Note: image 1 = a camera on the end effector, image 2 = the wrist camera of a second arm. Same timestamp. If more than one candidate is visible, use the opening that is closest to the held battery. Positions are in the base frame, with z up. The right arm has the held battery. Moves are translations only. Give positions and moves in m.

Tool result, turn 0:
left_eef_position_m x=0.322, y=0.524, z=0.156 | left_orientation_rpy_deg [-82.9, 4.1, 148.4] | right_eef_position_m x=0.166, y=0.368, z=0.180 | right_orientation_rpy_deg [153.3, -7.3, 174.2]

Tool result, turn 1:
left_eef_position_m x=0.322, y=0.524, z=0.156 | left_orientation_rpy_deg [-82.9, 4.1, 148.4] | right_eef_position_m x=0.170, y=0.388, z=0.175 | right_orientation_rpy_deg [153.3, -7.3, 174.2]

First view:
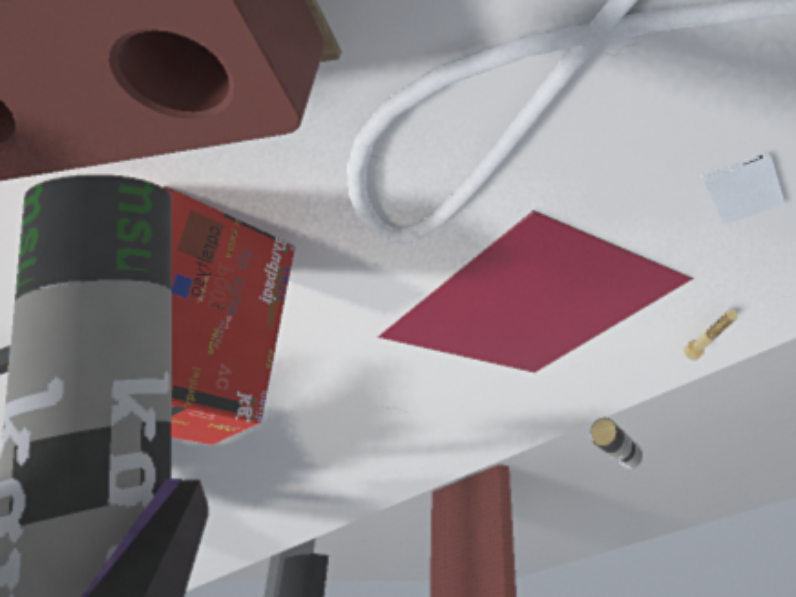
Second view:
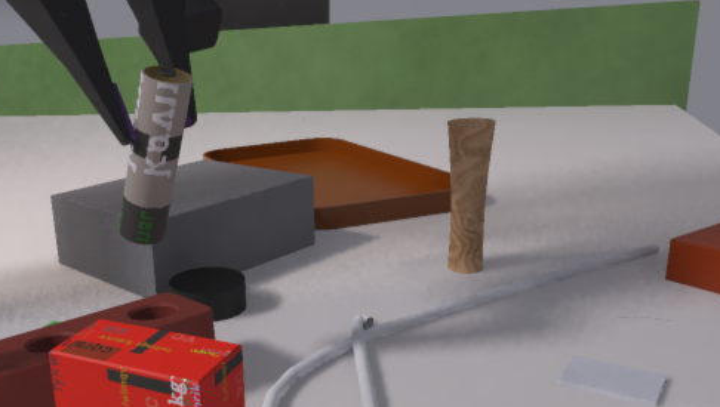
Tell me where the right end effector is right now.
x=0.170, y=0.388, z=0.175
